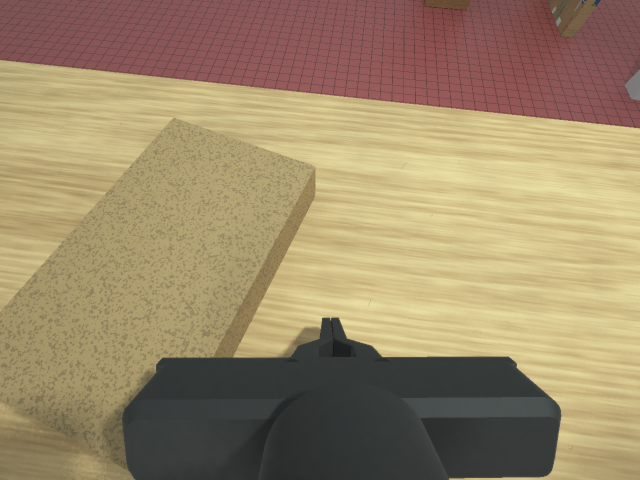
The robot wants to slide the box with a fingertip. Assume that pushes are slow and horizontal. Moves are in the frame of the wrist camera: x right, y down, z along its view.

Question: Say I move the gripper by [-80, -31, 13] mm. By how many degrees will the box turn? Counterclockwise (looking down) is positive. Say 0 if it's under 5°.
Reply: 0

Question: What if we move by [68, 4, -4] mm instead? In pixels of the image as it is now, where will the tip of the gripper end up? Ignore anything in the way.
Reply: [459, 337]

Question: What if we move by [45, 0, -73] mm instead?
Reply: [485, 395]

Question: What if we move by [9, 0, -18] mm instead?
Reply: [350, 338]

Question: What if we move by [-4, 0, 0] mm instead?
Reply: [323, 327]

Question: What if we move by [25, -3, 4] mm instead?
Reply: [375, 319]
